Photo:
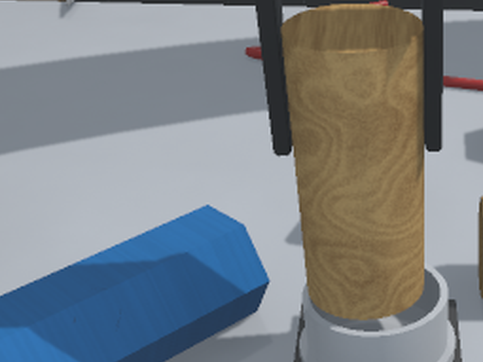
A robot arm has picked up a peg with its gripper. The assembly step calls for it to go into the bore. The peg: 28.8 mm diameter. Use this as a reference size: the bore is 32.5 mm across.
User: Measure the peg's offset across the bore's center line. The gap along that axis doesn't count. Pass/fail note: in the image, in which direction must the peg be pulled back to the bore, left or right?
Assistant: Right
